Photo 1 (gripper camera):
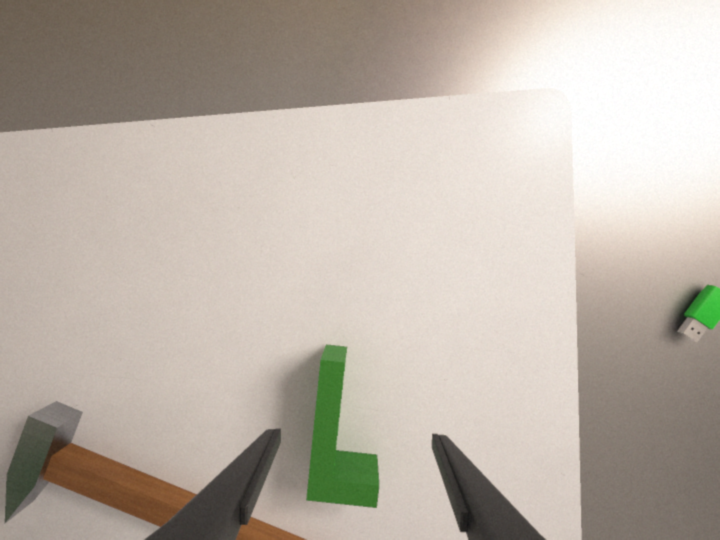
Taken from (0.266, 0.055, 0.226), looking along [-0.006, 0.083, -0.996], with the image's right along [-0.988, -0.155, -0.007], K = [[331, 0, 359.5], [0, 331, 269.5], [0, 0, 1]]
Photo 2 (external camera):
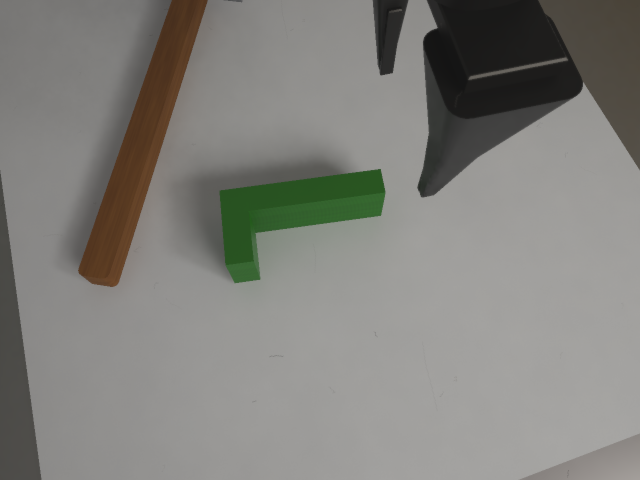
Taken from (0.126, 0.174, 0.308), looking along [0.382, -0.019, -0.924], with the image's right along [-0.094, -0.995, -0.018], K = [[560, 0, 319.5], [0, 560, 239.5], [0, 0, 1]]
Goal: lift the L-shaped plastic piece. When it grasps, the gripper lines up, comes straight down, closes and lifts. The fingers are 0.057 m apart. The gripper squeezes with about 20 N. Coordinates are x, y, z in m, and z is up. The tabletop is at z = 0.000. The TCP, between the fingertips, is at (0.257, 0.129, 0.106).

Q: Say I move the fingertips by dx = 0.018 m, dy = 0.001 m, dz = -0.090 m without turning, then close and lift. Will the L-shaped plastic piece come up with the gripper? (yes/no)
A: yes

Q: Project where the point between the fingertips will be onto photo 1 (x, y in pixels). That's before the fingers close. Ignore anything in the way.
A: (331, 353)

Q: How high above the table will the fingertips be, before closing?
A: 0.016 m

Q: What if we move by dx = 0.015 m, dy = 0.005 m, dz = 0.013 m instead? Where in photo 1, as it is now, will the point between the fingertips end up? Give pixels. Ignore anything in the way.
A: (309, 468)

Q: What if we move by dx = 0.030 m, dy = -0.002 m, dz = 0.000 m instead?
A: (278, 421)
